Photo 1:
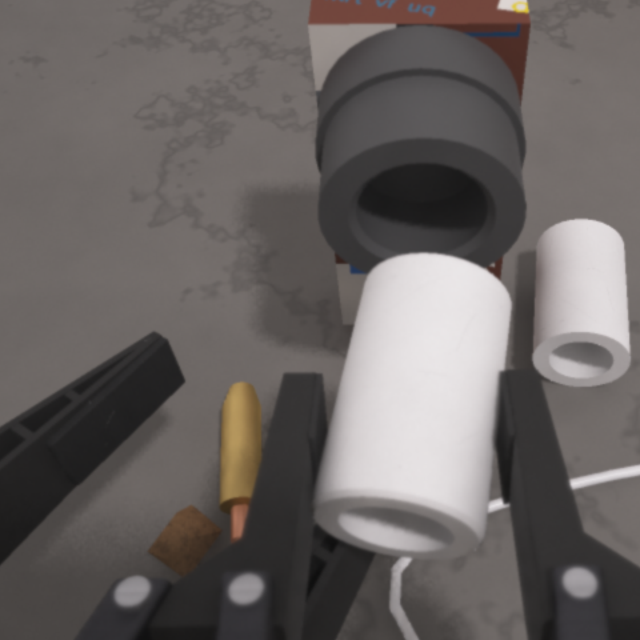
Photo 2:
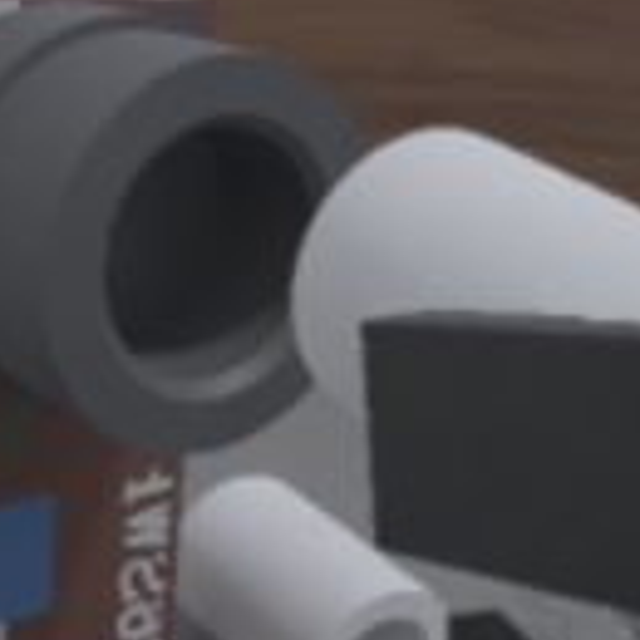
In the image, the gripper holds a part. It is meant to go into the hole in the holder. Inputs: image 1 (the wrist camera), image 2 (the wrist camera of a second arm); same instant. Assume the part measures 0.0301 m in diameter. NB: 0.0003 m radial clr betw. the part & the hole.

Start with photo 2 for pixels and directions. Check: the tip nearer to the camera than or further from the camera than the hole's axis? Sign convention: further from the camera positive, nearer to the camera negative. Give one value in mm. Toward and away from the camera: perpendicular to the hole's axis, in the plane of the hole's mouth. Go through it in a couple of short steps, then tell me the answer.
Photo 2: tip at (422,275), hole at (224,259)
Photo 1: tip at (437,299), hole at (422,217)
Let g be the gap along the axis, d the offset away from photo 2's camera, and s the offset downward in photo 2
s ≈ -6.1 mm
In photo 2 it looks 19.0 mm out along the axis: 0.66 g + 0.75 d + 0.02 s = 19.0
In photo 1 it looks 2.6 mm across the axis (right is positive): 0.92 d - 0.38 s = 2.6
Solving: g = 28.6 mm, d = 0.3 mm
=> +0.3
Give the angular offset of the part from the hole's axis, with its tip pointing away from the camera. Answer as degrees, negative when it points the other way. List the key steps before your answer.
If it were straight, the part would be seen about 49° from end-on
It's seen about 41° from end-on
Its tail end leans 49 - 41 = 8° nearer to the camera, so its tip points further from the camera
=> +8
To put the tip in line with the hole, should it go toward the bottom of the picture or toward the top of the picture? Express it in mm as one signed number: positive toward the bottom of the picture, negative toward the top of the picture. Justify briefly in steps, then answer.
Tip at (422,275), hole at (224,259)
Gap along the axis ≈ 28.5 mm
Pushed straight in, it lands at (244,210)
Its miss has a component of 53.2 px toward the top of the picture
Scale that way ≈ 8.68 px/mm
Offset = 53.2 / 8.68 = 6.1 mm
=> +6.1
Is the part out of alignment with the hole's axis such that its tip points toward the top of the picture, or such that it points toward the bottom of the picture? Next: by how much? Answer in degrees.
7 degrees up
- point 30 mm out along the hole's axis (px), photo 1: (424,322)
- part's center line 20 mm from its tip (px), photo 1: (421,385)
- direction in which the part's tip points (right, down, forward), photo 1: [0.15, -0.79, 0.59]
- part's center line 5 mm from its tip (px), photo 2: (451,293)
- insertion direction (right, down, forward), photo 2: [-0.55, -0.37, 0.75]
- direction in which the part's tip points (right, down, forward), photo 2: [-0.39, -0.46, 0.80]
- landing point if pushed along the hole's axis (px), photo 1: (433,200)
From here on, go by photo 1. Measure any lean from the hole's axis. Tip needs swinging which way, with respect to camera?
Away from the camera.
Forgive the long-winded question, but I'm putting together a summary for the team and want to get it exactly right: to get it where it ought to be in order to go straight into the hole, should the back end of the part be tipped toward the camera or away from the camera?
Toward
